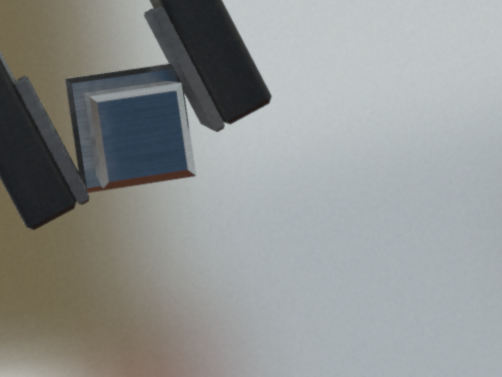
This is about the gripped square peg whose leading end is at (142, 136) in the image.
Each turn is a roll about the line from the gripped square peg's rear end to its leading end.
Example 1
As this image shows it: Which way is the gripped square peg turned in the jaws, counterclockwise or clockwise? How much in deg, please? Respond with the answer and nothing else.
Clockwise, 20°
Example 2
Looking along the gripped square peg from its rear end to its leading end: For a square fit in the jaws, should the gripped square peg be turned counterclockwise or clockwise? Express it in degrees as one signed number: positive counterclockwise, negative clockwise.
-20
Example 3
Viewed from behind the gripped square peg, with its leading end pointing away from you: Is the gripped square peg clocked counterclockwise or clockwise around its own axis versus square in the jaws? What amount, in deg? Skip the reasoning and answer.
Counterclockwise, 20°
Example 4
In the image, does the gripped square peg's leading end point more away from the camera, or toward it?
Toward
